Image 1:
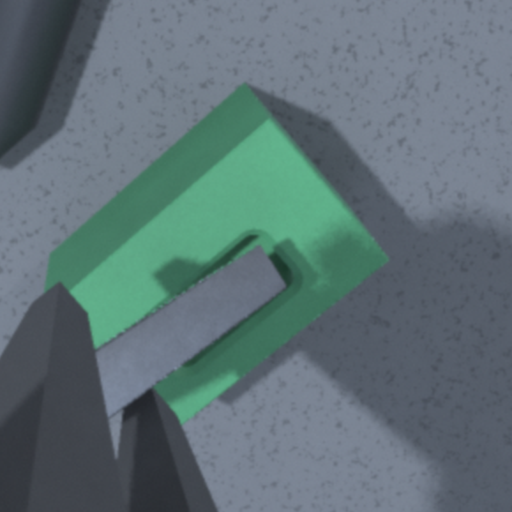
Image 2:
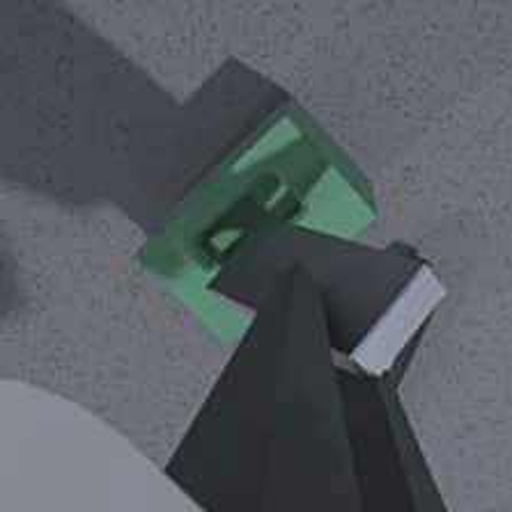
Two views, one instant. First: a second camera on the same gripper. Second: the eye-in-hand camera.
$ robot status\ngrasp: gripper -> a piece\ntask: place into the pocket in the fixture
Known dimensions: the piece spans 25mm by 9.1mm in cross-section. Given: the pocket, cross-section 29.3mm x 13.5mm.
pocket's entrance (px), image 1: (219, 305)
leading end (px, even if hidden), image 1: (225, 294)
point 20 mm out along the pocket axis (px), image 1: (229, 343)
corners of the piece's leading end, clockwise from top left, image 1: (169, 302), (260, 246), (285, 285), (192, 338)
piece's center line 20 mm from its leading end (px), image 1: (167, 334)
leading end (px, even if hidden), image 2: (246, 261)
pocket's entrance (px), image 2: (249, 225)
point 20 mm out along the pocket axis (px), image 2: (241, 248)
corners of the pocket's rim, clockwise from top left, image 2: (193, 242), (271, 171), (305, 208), (228, 277)
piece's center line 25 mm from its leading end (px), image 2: (298, 282)
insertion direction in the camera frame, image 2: [0.00, -0.38, 0.93]
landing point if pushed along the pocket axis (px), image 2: (250, 247)
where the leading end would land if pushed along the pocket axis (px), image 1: (219, 274)
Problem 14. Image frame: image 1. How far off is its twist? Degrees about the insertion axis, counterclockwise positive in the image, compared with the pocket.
-3
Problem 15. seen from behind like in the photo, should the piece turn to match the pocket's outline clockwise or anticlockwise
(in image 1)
anticlockwise
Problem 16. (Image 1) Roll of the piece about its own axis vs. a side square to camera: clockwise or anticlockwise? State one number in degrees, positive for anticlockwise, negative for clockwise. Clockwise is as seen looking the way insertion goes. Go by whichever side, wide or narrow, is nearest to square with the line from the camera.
-3
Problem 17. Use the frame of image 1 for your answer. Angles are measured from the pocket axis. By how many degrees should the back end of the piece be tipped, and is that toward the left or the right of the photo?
34°, toward the right.
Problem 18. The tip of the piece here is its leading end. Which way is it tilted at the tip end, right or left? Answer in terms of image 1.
right
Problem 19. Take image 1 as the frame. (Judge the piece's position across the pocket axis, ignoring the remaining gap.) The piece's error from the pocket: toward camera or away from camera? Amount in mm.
Toward camera, 6 mm.
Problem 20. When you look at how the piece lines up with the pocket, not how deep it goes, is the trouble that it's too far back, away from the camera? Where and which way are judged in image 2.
Yes
